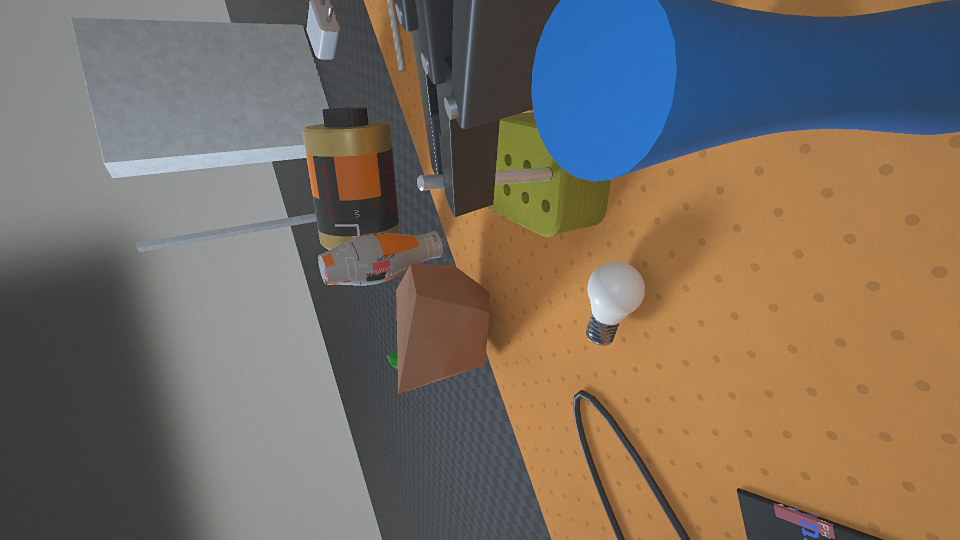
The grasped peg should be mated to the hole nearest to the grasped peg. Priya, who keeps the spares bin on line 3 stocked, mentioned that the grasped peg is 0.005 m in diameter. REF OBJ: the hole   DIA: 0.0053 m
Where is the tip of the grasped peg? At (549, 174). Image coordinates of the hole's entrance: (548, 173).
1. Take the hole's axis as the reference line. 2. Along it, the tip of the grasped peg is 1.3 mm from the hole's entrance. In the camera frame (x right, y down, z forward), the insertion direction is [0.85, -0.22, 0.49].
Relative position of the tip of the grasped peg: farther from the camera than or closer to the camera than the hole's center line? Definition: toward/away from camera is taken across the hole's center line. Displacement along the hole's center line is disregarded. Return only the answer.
Closer

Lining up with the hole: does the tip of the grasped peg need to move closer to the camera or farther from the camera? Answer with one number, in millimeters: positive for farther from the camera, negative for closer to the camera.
2.0

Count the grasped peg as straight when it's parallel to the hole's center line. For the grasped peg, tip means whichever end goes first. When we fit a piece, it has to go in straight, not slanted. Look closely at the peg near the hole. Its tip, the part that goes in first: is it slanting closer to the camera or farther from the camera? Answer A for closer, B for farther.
A

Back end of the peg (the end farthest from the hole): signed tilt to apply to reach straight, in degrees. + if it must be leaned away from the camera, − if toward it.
-2.2°

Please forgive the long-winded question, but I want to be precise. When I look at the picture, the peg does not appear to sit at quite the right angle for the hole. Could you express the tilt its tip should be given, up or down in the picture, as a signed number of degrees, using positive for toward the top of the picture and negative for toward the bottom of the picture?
+4.2°

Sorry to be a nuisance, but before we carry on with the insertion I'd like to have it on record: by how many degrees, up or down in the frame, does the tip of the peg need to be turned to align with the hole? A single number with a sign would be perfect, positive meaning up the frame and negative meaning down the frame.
+4.2°
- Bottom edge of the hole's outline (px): (549, 180)
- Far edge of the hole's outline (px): (543, 174)
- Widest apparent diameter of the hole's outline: 14 px
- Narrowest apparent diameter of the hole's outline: 9 px
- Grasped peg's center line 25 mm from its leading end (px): (492, 177)
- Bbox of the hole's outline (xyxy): [543, 166, 552, 180]
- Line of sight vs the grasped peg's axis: 52.2°
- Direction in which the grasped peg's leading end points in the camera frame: [0.87, -0.14, 0.46]
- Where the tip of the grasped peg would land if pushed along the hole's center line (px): (551, 173)
